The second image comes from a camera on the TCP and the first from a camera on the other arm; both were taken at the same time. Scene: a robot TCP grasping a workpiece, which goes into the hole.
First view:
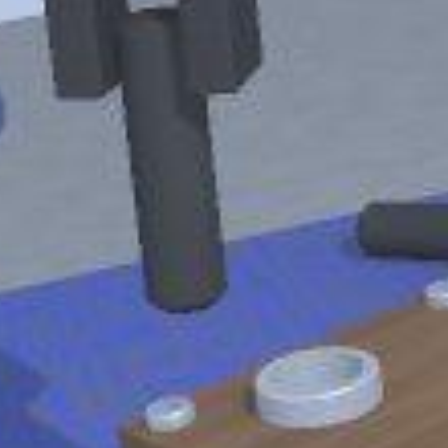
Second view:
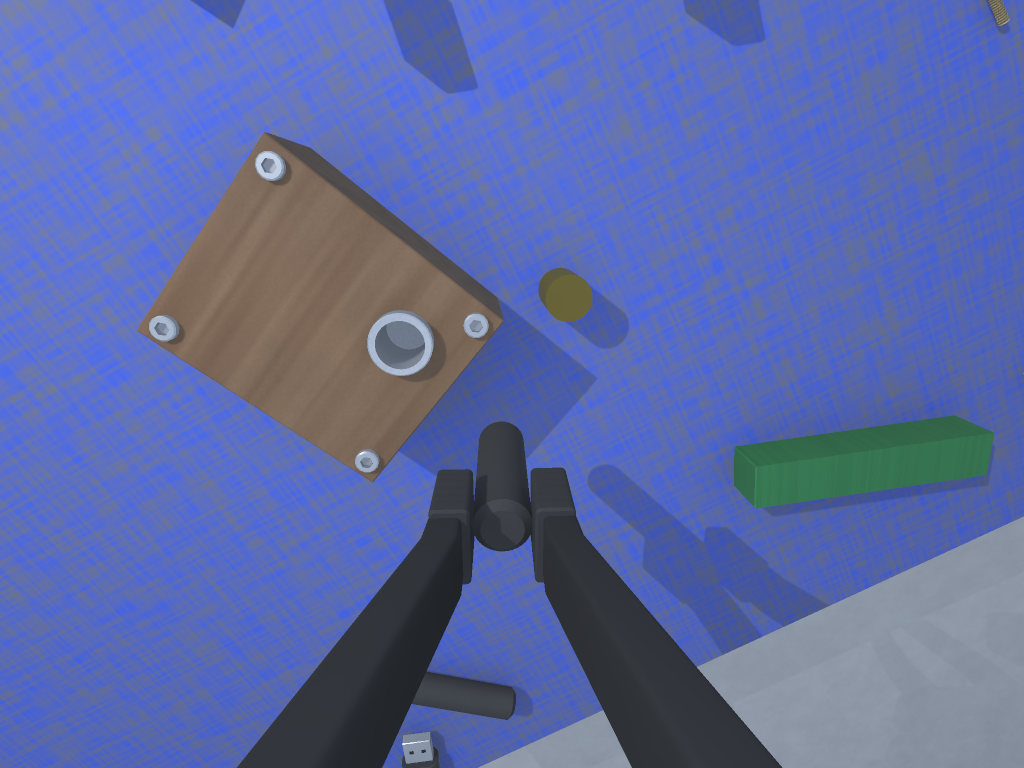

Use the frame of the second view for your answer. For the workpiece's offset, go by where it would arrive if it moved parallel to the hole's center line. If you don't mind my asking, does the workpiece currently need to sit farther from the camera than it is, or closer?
closer
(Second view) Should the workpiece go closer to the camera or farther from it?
Closer
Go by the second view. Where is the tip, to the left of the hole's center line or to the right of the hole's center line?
right
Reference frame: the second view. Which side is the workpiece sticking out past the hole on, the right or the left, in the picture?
right
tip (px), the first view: (188, 302)
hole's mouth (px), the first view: (316, 371)
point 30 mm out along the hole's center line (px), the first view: (283, 160)
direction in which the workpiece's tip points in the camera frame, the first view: [0.10, 0.98, 0.18]
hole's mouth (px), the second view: (400, 345)
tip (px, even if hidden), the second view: (501, 439)
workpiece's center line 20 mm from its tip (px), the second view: (501, 472)
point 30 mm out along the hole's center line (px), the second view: (383, 380)
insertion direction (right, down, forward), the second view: [-0.07, -0.31, 0.95]
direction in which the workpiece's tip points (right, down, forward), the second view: [-0.02, -0.31, 0.95]
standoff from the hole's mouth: 0.4 mm
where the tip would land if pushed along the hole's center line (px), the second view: (501, 439)
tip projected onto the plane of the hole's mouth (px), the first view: (188, 304)
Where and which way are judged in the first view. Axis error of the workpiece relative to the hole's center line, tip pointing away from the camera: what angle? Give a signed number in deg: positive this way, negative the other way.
+1.0
